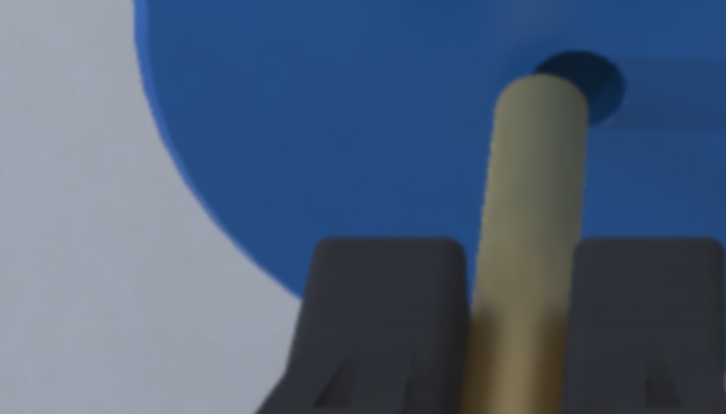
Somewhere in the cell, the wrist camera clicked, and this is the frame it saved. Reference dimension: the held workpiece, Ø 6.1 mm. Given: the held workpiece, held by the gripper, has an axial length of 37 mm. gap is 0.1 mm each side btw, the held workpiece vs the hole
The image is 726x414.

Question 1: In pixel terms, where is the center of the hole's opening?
(577, 92)

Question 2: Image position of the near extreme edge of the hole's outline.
(578, 53)

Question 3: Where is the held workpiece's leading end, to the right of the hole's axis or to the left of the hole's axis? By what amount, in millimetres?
2.3 mm left

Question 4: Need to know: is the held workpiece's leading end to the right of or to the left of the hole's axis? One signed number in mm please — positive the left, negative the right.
2.3

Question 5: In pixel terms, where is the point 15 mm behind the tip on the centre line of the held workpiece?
(528, 261)

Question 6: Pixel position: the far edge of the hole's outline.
(576, 129)

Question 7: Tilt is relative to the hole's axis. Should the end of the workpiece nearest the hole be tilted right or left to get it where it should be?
left

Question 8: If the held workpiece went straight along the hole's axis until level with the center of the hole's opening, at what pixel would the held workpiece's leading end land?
(543, 91)

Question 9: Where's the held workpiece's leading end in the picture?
(542, 108)

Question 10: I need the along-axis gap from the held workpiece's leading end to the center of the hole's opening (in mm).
1.8

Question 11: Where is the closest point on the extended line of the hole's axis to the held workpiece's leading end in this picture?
(577, 108)

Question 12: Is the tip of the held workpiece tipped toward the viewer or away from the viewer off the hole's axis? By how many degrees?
0°
